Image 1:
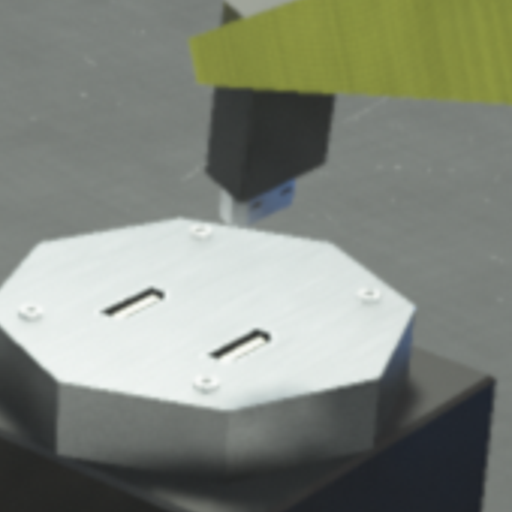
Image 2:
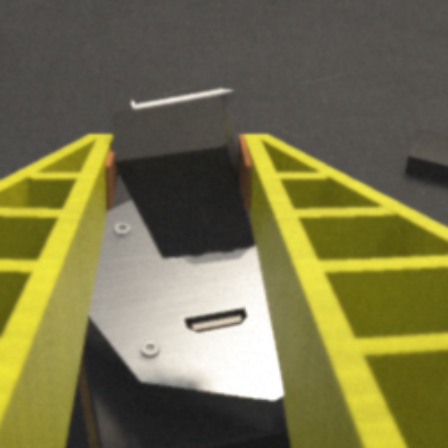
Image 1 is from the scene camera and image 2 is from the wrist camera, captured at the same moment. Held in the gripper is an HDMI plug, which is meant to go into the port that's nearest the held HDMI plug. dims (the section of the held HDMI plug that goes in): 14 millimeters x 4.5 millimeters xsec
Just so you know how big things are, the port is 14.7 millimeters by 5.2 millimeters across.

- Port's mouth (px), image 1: (242, 346)
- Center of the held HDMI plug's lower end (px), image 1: (260, 208)
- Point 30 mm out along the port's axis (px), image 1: (252, 185)
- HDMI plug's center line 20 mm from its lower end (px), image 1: (272, 118)
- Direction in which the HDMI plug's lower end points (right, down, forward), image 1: [-0.15, 0.70, 0.70]
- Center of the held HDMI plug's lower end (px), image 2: (215, 252)
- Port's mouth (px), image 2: (217, 320)
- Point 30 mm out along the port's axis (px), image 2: (219, 231)
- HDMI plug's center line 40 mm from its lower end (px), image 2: (174, 147)
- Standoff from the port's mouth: 27.1 mm
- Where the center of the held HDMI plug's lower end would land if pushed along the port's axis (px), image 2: (213, 332)
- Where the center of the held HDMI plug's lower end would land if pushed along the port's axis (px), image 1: (251, 354)
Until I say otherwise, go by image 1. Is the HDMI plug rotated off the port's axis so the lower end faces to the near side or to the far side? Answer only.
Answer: Far side
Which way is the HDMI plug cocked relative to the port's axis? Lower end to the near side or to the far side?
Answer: Far side
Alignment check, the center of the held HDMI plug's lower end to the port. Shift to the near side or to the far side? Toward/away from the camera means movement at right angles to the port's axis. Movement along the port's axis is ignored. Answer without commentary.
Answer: Far side
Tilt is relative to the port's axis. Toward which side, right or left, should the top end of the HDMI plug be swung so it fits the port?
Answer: left
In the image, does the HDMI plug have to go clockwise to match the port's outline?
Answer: No.
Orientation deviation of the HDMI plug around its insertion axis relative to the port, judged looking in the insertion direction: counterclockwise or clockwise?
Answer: clockwise
